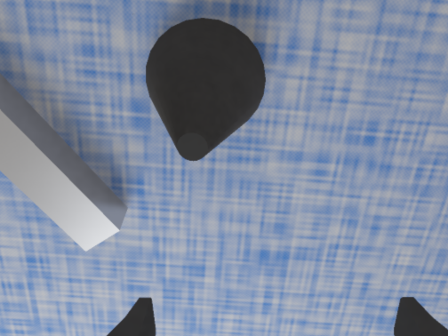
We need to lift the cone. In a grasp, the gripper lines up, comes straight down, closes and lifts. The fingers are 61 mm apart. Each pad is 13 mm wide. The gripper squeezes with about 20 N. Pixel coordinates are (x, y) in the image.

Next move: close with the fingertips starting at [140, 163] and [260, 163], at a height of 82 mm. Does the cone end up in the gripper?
No.
